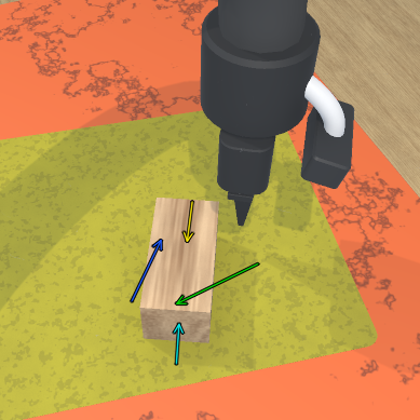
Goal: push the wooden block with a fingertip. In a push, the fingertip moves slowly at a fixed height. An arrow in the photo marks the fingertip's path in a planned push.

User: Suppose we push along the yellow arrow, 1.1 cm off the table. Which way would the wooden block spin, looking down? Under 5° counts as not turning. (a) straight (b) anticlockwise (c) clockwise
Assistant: a
